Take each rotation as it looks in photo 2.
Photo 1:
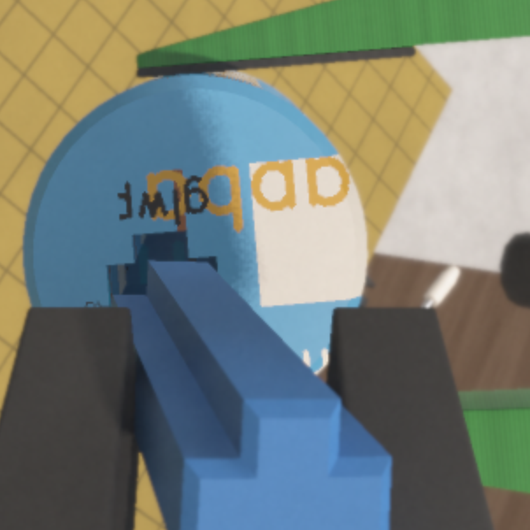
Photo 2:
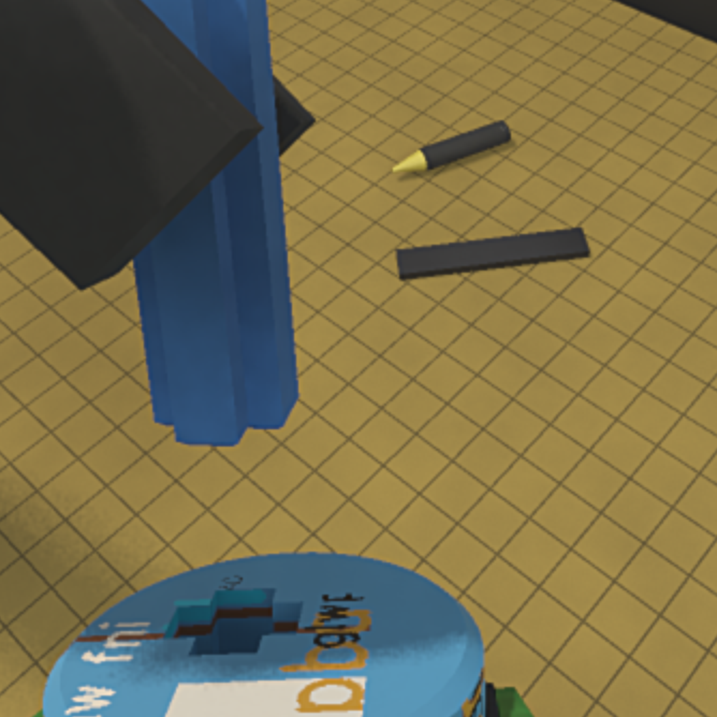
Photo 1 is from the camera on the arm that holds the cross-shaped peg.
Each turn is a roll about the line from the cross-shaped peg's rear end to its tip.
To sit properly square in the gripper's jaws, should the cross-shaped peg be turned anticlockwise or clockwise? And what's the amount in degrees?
3° anticlockwise

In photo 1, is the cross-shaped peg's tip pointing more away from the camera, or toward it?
Away

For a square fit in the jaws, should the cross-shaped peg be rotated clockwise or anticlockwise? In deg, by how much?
3° anticlockwise
